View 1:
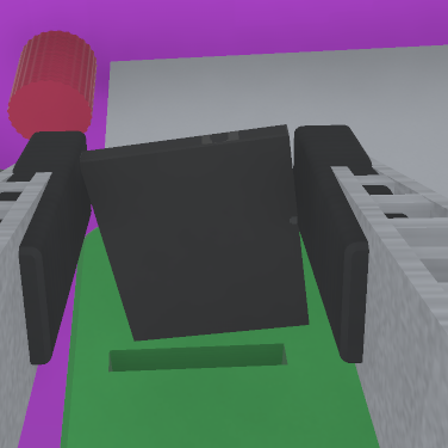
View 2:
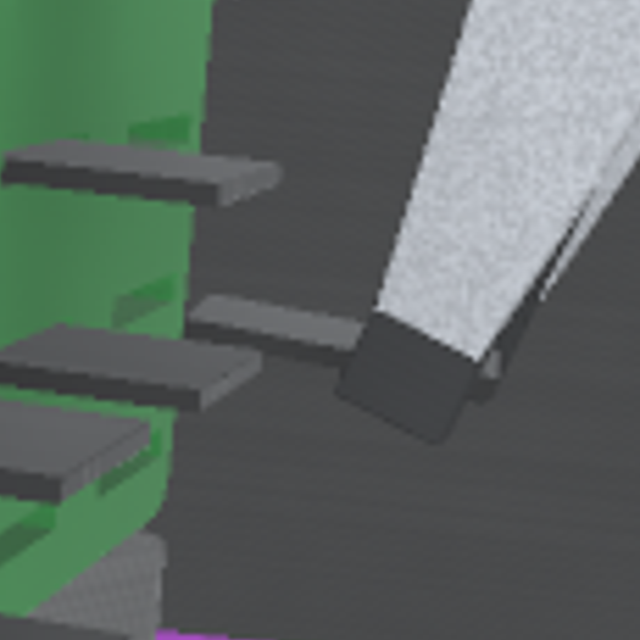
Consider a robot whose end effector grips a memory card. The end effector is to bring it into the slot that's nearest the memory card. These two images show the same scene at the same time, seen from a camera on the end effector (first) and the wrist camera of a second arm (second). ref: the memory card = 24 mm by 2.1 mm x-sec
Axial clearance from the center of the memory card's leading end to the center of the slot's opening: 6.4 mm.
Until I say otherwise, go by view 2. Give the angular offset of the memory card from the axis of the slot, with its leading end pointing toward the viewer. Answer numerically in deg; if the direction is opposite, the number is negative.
+8

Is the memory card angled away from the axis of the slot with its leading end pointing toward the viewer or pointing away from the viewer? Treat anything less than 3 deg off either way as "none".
Toward

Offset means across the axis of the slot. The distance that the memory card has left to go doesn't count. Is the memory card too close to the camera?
Yes.

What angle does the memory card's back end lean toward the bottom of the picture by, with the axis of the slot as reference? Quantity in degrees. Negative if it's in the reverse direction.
+4

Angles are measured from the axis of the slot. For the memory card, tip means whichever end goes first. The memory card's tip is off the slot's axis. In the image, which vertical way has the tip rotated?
Up

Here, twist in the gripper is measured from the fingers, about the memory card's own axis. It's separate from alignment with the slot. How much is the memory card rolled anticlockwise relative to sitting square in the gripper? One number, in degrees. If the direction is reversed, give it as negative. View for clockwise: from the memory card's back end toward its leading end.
0

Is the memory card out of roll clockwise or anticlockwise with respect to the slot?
Clockwise

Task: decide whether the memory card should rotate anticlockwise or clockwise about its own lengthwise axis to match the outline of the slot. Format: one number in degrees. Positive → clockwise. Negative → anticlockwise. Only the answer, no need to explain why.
-2

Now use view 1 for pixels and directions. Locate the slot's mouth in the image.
(197, 357)

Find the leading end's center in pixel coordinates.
(220, 327)

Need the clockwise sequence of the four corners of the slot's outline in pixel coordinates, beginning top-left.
(109, 350), (283, 343), (287, 364), (108, 371)

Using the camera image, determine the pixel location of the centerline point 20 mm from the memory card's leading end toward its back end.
(197, 220)

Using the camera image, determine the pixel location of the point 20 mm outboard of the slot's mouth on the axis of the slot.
(194, 266)

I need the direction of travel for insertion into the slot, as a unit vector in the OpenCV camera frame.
[0.05, 0.80, 0.60]

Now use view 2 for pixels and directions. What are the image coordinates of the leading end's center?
(195, 314)

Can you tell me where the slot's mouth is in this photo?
(145, 300)

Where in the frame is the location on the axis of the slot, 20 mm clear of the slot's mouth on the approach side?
(327, 324)

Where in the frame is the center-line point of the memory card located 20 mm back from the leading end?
(382, 350)

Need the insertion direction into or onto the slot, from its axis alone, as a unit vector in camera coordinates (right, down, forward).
[-0.96, -0.13, 0.25]

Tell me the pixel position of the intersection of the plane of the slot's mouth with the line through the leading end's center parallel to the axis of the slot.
(136, 306)

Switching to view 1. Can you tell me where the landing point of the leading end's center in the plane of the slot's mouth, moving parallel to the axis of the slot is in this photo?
(219, 354)

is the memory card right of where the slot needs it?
yes
